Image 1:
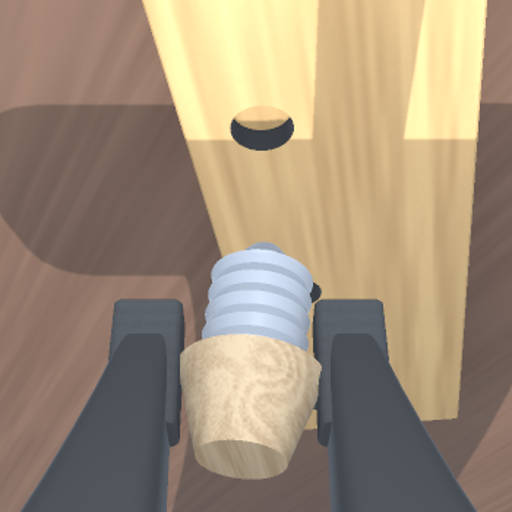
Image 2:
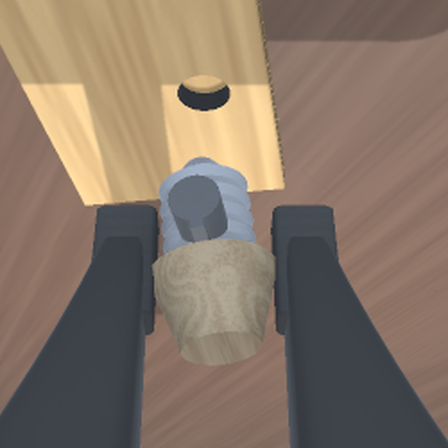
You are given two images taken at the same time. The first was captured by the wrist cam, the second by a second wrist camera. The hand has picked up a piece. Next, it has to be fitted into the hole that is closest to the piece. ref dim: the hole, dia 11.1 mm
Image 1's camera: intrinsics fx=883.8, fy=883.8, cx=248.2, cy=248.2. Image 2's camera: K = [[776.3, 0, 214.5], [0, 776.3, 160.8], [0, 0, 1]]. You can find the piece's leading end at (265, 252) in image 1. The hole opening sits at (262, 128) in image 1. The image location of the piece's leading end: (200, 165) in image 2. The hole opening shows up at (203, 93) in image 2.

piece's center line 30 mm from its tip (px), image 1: (245, 419)

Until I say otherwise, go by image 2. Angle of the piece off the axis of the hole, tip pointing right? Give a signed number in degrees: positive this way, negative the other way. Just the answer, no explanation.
-6

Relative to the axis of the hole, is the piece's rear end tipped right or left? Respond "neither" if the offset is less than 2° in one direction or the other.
right
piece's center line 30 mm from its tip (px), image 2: (217, 313)
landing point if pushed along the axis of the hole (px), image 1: (263, 150)
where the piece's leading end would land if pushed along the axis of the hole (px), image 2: (202, 76)
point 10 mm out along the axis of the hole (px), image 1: (262, 172)

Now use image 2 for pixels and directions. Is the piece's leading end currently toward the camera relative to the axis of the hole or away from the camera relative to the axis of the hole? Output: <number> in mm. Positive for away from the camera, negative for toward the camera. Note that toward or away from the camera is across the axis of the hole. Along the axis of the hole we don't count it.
-5.4

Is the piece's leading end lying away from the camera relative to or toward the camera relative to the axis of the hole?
toward
